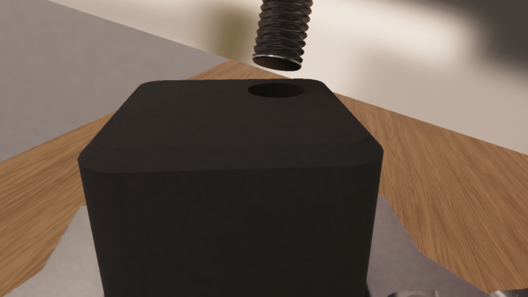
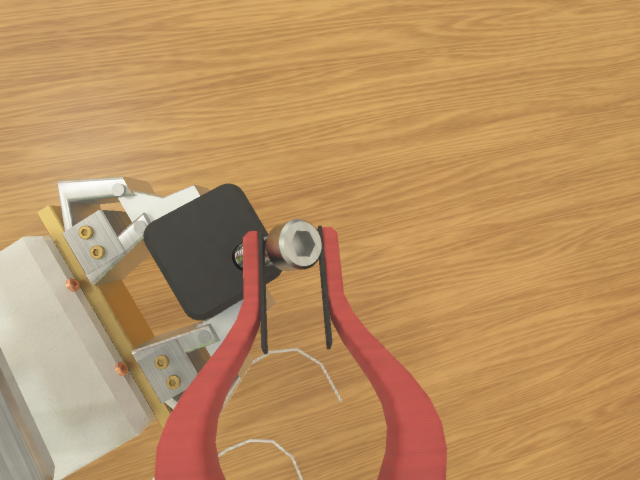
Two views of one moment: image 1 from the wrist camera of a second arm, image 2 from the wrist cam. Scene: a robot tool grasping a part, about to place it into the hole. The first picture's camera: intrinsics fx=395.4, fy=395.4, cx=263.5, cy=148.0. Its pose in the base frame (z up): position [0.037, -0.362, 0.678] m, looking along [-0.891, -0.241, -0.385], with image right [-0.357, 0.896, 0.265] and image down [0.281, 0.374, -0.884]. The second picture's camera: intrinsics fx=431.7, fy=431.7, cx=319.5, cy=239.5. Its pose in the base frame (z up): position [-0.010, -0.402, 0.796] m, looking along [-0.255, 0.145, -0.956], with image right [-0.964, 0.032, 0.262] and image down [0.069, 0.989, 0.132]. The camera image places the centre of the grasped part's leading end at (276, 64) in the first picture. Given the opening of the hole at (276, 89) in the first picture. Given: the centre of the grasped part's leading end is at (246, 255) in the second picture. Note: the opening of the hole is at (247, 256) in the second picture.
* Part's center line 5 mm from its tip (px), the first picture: (282, 33)
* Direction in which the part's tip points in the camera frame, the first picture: [-0.17, 0.99, -0.02]
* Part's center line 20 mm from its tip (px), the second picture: (279, 248)
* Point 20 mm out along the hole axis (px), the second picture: (246, 251)
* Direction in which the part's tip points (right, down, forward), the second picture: [-0.57, 0.12, 0.81]
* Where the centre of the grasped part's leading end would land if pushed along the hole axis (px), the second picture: (246, 256)
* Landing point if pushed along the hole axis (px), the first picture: (276, 90)
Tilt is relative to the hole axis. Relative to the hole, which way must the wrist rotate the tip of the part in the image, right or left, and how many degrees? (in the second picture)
Right, 26 degrees
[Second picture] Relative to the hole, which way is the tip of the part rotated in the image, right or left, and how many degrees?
Left, 26 degrees
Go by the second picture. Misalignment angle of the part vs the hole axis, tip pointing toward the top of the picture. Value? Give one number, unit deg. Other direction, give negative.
-2
